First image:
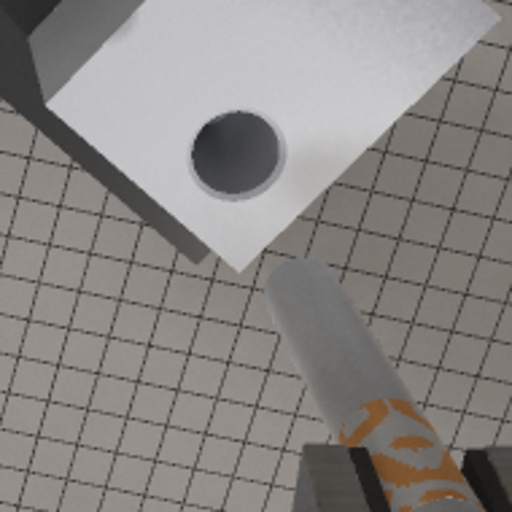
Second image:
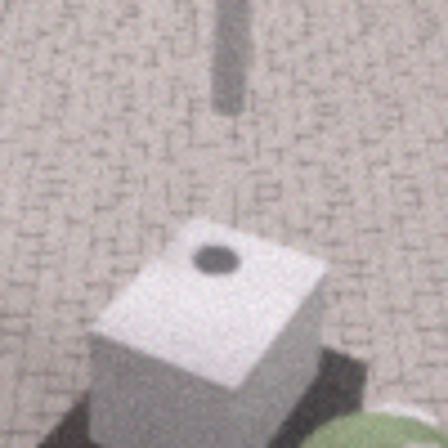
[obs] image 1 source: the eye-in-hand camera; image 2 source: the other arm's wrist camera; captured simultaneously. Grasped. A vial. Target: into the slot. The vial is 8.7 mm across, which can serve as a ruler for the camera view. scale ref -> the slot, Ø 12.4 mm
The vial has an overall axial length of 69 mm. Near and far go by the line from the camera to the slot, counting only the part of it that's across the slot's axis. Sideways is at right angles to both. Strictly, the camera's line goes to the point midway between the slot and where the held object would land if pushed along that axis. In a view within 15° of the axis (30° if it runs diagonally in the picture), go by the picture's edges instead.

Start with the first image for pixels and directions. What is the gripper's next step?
Move the vial 0.2 cm to the right. Then guide it straight in.
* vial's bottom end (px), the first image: [299, 288]
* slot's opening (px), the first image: [236, 154]
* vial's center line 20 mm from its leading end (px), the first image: [344, 368]
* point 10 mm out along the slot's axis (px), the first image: [251, 179]
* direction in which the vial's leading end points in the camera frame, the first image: [0.00, -0.31, 0.95]
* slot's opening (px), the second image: [216, 258]
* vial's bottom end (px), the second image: [227, 108]
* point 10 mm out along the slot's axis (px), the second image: [218, 226]
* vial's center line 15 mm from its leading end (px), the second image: [230, 51]
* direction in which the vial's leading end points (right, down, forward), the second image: [-0.05, 0.82, 0.57]
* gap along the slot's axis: 4.3 cm
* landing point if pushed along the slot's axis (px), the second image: [219, 254]
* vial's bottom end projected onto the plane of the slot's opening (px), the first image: [228, 163]
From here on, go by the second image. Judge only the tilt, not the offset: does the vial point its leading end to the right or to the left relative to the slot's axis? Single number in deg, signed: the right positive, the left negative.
0
